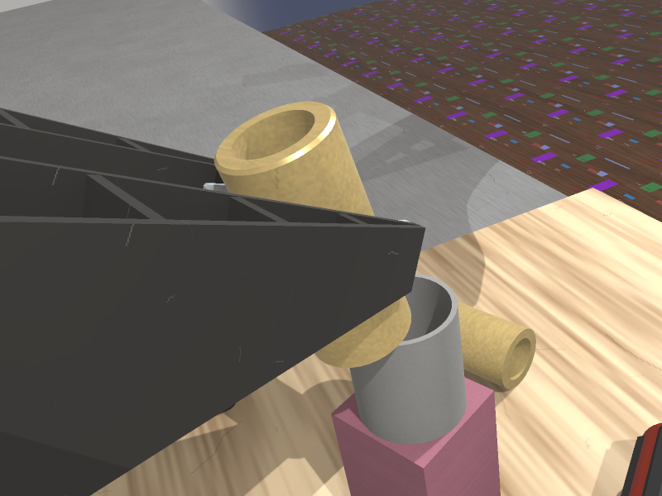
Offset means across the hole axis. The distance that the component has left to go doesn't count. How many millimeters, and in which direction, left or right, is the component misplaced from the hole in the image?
9 mm, left
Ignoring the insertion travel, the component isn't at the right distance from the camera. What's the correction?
Move it farther from the camera.
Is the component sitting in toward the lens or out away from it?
in
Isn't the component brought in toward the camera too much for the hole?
Yes
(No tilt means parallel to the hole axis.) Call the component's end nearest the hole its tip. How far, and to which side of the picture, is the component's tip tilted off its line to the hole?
9.9° to the right
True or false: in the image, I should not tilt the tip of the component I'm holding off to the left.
False
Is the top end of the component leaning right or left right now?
Left
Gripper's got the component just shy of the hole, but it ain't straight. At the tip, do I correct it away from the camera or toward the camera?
Toward
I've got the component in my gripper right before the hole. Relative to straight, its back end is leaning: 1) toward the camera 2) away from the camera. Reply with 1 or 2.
1
